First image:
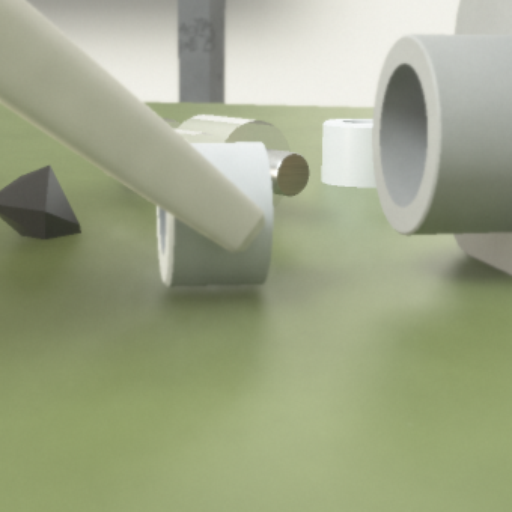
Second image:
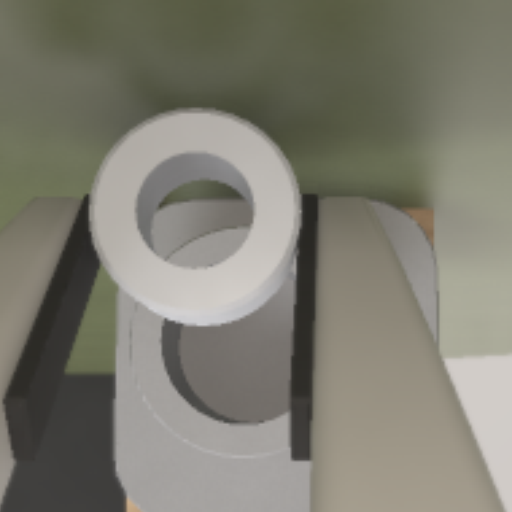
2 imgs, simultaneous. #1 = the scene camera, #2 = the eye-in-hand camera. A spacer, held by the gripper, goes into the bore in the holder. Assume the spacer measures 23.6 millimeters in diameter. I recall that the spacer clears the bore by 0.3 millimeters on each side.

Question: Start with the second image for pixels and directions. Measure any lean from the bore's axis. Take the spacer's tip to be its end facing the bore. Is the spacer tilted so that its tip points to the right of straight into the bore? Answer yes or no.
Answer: no
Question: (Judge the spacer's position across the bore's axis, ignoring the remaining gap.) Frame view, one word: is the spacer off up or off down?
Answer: up
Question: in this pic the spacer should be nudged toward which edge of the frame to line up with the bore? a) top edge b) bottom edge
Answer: b
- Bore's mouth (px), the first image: (402, 136)
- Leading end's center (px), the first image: (260, 213)
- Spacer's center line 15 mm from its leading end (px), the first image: (171, 215)
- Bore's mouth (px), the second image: (244, 340)
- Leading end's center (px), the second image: (204, 231)
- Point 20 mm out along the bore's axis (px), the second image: (229, 332)
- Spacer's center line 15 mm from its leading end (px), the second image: (196, 212)
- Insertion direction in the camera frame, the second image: [0.02, 0.14, 0.99]
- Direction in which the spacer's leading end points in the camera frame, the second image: [-0.05, 0.14, 0.99]
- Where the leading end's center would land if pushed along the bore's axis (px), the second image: (226, 256)
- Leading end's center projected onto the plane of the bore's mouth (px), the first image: (404, 210)
